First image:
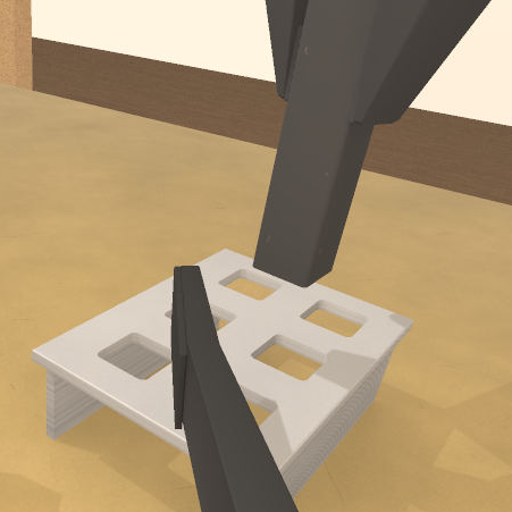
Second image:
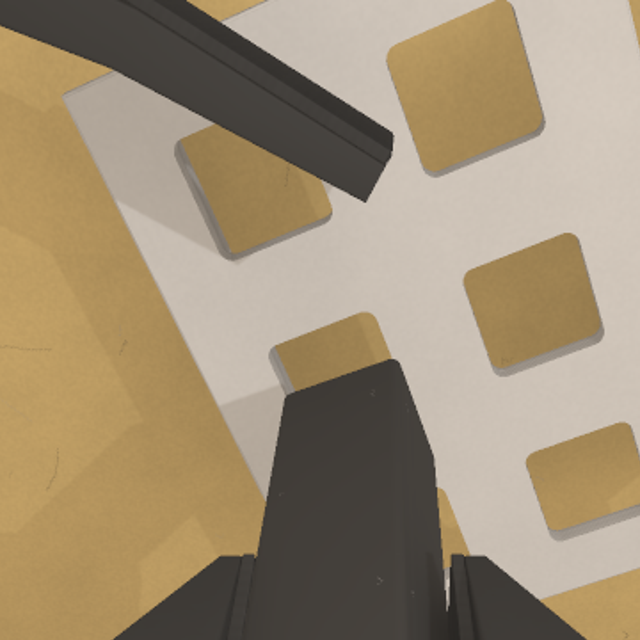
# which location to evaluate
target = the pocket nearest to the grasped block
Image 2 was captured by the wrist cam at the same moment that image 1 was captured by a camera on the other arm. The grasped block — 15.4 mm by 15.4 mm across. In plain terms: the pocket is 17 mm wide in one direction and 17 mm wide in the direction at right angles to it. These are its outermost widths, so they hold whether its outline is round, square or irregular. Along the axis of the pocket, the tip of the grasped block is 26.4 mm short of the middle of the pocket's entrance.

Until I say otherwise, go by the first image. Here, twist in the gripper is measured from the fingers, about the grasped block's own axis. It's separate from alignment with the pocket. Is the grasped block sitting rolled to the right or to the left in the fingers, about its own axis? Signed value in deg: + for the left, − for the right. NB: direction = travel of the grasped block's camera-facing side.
-20.0
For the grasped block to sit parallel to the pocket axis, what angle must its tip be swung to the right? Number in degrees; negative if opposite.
0.3
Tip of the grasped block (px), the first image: (292, 268)
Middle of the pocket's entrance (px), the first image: (290, 356)
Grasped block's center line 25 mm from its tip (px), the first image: (316, 172)
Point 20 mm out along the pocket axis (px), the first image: (306, 293)
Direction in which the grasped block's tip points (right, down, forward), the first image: [-0.08, 0.83, 0.55]
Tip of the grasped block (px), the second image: (360, 430)
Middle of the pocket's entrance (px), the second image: (339, 380)
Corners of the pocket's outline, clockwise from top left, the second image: (264, 349), (372, 307), (413, 411), (310, 448)
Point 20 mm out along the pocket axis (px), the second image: (336, 438)
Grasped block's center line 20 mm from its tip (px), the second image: (357, 505)
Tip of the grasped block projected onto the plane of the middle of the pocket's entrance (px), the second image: (362, 354)
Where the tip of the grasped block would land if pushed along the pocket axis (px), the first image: (271, 353)
